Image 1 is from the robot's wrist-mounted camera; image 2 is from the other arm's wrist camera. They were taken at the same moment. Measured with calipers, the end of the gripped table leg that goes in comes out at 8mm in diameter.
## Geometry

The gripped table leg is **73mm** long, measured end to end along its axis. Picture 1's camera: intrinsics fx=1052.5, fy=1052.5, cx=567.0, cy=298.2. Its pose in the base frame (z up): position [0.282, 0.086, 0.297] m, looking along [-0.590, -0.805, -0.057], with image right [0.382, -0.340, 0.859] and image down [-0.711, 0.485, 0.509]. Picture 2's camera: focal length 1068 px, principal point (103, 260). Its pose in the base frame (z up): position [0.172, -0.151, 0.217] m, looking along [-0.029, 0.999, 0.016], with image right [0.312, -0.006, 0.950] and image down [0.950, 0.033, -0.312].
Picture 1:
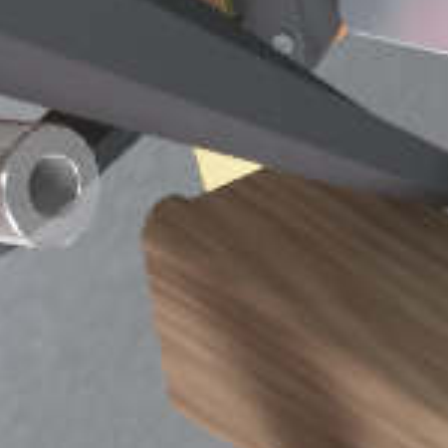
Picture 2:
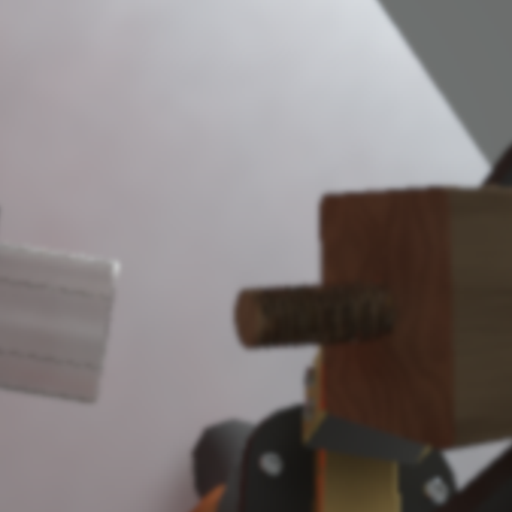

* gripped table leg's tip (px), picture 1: (167, 218)
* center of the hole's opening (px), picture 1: (55, 186)
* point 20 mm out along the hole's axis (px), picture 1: (170, 199)
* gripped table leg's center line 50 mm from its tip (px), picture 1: (427, 382)
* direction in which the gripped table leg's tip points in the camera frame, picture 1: [-0.79, -0.43, 0.43]
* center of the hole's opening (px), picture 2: (107, 333)
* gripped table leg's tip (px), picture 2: (245, 319)
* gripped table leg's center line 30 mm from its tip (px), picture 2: (456, 306)
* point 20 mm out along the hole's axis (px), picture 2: (266, 358)
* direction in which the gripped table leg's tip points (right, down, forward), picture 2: [-0.96, 0.04, -0.29]
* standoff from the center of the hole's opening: 16.4 mm
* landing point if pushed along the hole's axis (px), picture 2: (113, 297)
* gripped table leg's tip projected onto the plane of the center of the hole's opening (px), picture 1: (75, 207)

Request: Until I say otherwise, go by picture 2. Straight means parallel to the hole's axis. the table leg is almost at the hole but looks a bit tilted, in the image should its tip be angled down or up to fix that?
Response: its tip should be angled up.

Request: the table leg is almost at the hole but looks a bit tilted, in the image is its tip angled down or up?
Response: its tip is angled down.

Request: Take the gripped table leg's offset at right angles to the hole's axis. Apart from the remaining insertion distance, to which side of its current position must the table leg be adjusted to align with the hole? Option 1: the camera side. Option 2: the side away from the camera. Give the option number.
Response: 2

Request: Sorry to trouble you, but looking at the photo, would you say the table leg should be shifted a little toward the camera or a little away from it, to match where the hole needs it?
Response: away

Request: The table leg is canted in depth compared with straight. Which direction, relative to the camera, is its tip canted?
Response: Toward the camera

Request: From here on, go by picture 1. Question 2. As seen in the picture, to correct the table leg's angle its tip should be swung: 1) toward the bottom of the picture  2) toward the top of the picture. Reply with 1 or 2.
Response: 1

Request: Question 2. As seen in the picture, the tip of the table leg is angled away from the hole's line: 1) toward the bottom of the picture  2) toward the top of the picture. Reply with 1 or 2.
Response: 2
